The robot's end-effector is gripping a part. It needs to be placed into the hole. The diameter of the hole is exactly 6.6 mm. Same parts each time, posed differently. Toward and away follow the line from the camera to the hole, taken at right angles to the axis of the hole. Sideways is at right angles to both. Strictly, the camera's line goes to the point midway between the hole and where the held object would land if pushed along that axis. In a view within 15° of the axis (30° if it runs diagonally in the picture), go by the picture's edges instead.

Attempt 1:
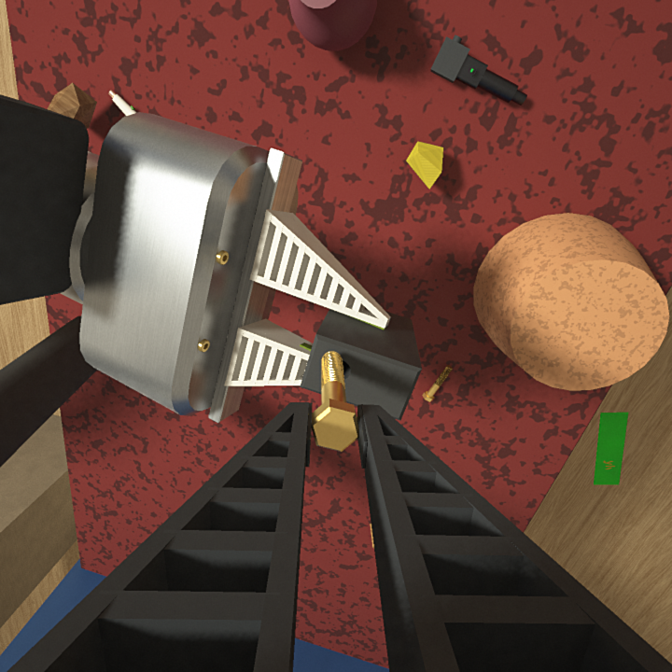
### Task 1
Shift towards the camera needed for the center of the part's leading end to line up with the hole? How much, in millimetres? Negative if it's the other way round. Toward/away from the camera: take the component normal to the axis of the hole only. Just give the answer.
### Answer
-3.7
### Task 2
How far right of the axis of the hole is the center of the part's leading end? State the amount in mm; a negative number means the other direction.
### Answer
-3.2
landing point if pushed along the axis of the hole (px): (333,356)

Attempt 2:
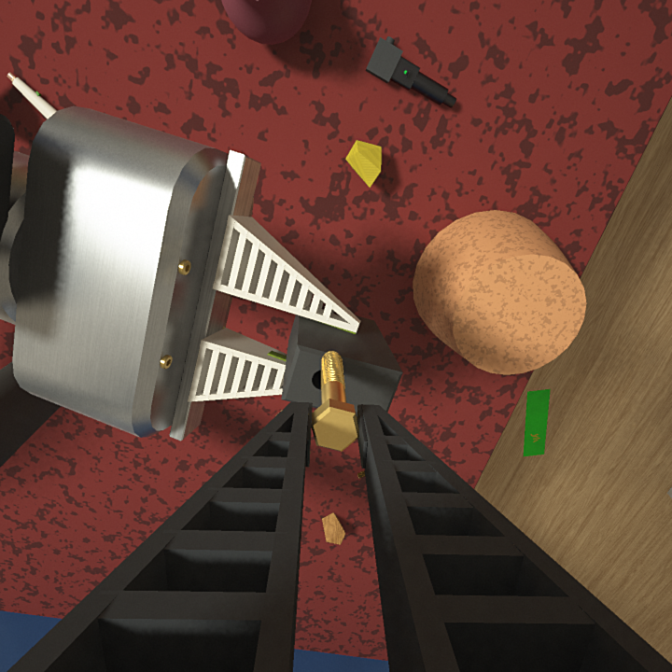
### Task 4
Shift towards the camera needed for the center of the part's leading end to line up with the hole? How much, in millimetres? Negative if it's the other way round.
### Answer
-6.3
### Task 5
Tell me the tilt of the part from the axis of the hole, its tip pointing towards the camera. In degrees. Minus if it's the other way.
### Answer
0
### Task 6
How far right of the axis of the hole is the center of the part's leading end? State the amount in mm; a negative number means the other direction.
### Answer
3.3
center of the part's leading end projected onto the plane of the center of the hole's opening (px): (331,358)

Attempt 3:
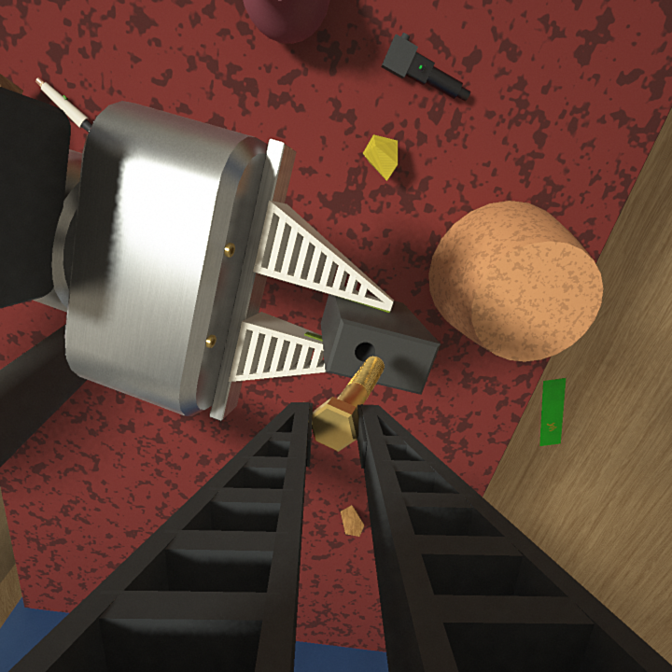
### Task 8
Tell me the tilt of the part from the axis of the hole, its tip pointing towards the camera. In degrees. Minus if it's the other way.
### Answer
-10
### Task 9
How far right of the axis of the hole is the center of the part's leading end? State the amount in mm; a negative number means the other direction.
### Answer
1.3
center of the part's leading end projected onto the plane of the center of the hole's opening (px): (369,351)

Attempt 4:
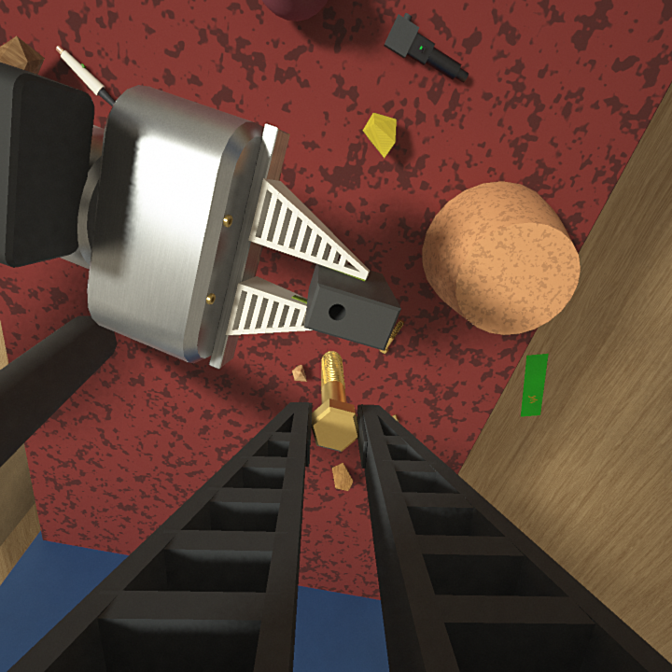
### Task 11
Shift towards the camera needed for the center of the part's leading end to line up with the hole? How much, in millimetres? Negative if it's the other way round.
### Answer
1.3
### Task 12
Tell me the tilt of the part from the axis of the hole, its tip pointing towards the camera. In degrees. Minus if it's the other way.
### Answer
-4
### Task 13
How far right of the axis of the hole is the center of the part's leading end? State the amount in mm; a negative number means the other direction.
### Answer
-2.9
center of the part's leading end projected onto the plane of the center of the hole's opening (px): (329,316)

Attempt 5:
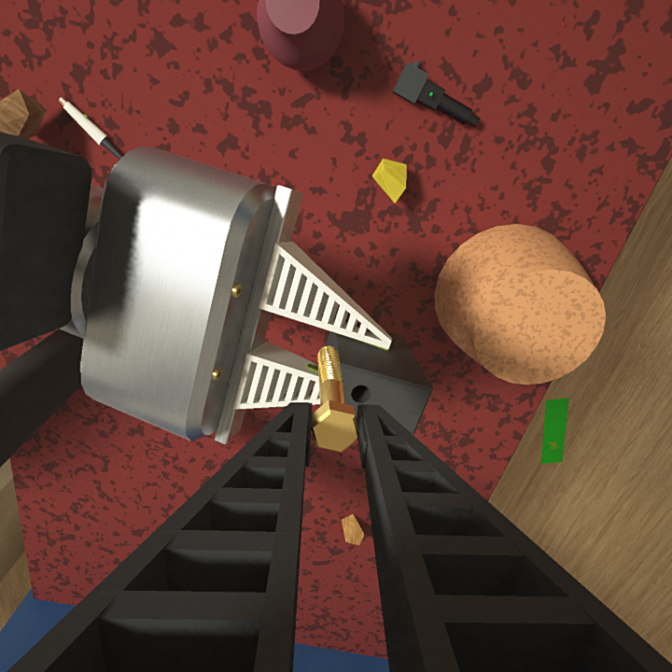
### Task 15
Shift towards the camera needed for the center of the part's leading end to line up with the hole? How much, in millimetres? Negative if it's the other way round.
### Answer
-19.9
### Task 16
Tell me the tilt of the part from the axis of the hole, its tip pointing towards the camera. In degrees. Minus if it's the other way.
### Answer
3
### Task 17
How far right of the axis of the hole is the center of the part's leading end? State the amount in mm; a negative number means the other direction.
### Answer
-8.6
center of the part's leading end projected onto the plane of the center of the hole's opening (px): (327,341)

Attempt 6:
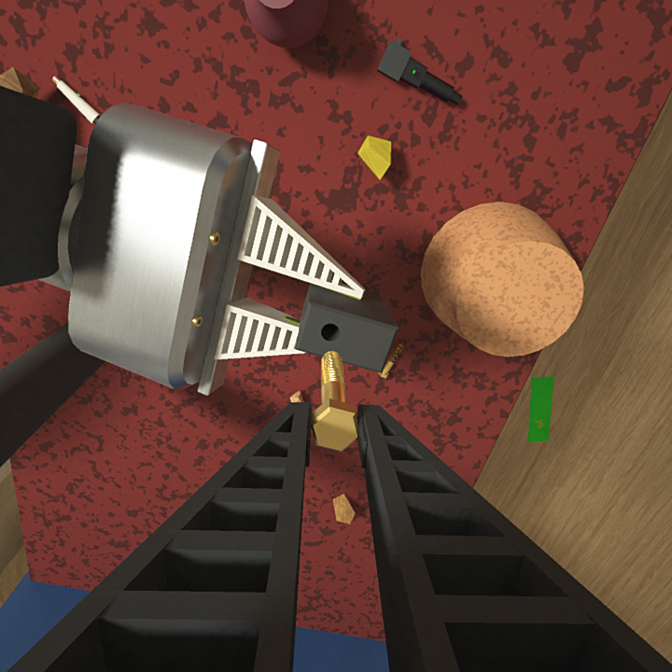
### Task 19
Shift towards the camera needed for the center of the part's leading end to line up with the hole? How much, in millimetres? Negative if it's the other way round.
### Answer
0.0
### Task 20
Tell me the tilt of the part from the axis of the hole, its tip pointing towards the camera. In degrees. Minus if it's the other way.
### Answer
0
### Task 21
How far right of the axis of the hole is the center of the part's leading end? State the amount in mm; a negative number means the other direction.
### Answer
0.0
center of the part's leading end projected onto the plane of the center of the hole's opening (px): (330,332)

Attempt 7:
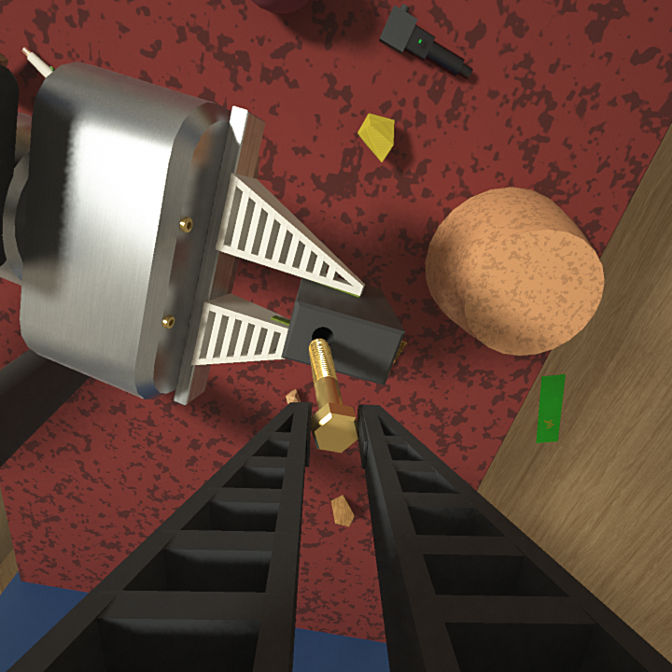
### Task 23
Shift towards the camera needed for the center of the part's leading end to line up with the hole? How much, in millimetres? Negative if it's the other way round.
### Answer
1.8
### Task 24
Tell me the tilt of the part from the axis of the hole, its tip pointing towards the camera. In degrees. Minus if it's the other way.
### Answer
6
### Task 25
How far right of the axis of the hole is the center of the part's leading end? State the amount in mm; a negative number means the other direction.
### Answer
-1.1
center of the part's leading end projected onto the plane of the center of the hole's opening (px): (319,343)

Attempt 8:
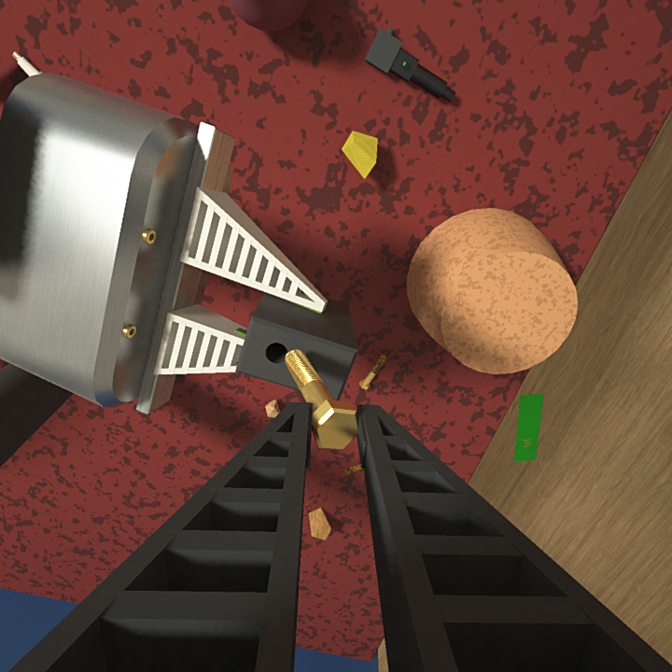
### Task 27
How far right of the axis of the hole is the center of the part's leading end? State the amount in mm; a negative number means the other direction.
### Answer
5.5
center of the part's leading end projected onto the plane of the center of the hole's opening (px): (295,353)
